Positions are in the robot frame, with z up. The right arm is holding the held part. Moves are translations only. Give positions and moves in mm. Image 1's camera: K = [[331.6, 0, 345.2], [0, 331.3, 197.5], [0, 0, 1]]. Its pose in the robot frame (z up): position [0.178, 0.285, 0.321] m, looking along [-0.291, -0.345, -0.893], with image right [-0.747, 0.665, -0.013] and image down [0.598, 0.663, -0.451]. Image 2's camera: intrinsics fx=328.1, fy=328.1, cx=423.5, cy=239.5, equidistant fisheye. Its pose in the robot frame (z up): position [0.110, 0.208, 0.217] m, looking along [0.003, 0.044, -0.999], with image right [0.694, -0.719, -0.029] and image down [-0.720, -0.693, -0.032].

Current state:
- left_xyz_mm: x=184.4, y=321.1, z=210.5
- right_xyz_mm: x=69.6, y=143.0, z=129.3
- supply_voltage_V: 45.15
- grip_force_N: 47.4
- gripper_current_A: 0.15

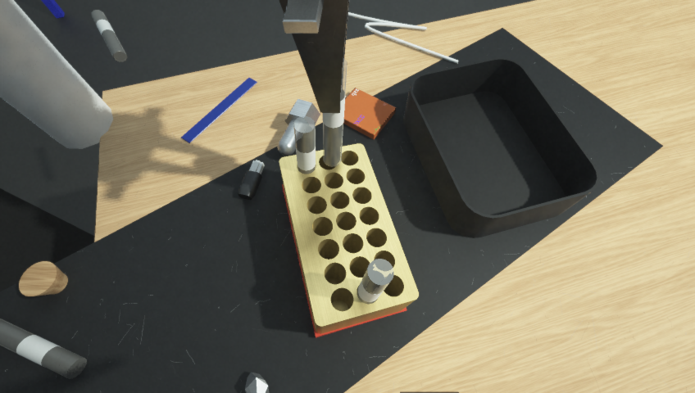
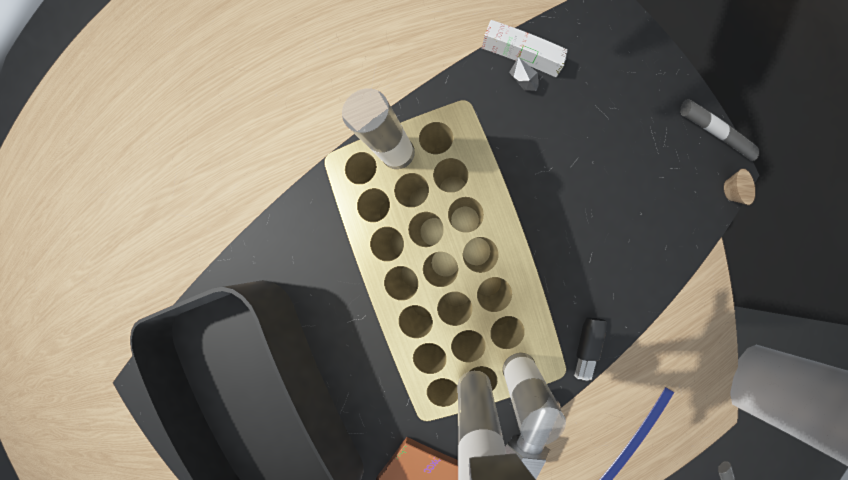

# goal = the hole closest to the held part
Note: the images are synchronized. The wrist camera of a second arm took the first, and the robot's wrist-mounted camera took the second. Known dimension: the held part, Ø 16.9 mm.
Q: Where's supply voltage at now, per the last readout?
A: 45.15 V
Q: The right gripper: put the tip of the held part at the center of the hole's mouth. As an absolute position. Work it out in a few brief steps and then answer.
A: Now at x=69.6, y=143.0, z=129.3
Move by x=3.0, y=-2.7, z=-3.1
x: 69.6 + 3.0 = 72.6
y: 143.0 - 2.7 = 140.3
z: 129.3 - 3.1 = 126.2
So: x=72.6, y=140.3, z=126.2
